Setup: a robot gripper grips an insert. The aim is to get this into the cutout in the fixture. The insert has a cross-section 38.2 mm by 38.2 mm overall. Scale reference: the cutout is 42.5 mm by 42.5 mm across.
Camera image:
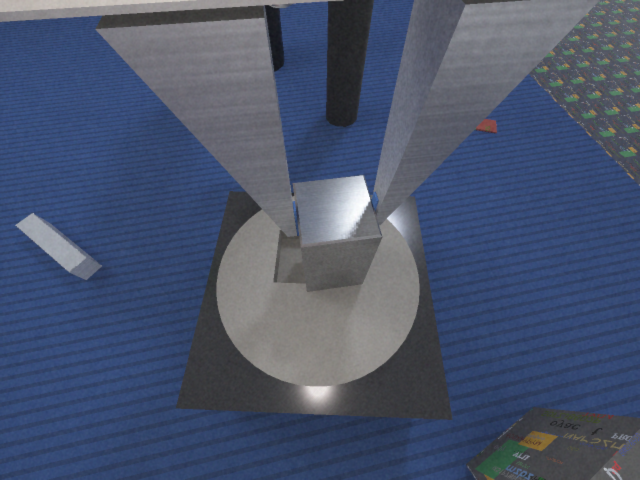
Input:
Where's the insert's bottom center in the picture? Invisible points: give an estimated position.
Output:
(330, 263)
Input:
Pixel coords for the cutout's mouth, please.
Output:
(305, 255)
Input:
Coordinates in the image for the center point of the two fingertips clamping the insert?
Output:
(333, 227)
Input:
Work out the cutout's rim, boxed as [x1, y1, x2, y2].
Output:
[273, 229, 335, 284]
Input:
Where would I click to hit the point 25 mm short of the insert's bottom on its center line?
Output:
(331, 247)
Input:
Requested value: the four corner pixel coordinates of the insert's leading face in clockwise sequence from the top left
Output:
(302, 244), (350, 237), (360, 283), (308, 290)
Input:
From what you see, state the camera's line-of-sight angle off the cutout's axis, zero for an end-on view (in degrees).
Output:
25.4
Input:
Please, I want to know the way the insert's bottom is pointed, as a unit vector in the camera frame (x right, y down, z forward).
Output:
[0.00, 0.48, 0.88]
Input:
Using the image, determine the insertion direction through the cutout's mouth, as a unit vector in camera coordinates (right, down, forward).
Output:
[0.00, 0.48, 0.88]
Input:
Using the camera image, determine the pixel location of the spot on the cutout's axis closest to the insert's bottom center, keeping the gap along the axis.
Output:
(305, 255)
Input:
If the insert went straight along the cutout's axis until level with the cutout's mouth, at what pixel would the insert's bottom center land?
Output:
(330, 263)
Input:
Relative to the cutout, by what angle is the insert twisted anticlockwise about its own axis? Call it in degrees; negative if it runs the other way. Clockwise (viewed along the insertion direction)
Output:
10.4
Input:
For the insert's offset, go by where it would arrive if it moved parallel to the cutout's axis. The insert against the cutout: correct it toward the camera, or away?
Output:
away
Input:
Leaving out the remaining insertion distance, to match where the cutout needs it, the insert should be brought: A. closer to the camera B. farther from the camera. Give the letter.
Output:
B
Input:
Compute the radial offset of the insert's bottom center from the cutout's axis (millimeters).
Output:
19
